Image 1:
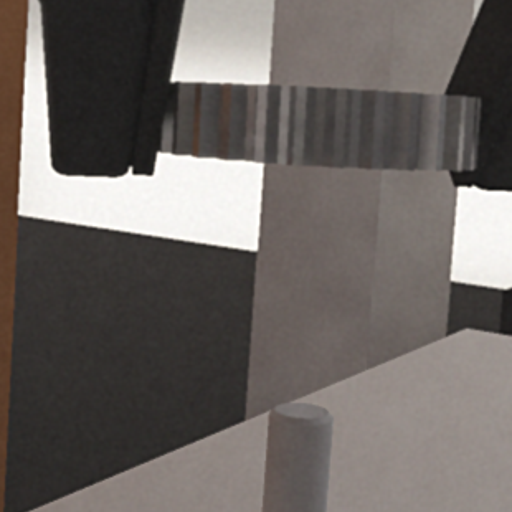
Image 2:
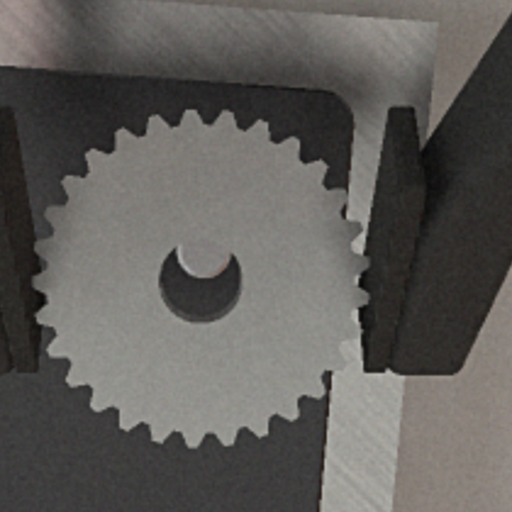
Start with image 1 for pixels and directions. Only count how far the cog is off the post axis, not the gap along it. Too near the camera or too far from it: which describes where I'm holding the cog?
Too far from it.
